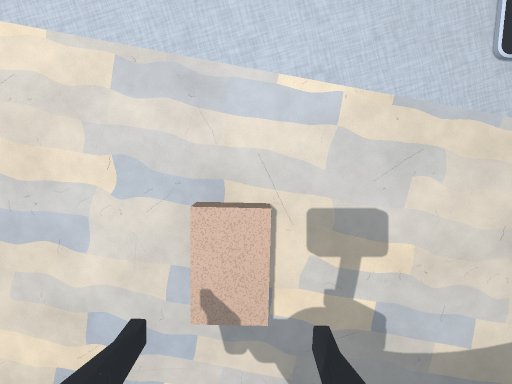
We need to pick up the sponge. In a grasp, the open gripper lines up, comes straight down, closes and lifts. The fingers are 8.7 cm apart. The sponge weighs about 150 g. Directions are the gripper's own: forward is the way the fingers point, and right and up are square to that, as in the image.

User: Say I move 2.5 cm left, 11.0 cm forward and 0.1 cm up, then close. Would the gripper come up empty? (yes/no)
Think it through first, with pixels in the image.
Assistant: Open fingertips: (160, 259) and (260, 263)
Their height above the table: 1.9 cm
Way in: a finger hits the sponge at (262, 275).
Answer: yes

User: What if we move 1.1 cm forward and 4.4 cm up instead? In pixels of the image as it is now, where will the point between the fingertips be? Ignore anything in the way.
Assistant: (233, 247)

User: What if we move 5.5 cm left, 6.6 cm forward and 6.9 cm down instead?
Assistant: (161, 370)

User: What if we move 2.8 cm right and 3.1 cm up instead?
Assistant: (286, 280)

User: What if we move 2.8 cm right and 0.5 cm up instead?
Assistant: (283, 327)
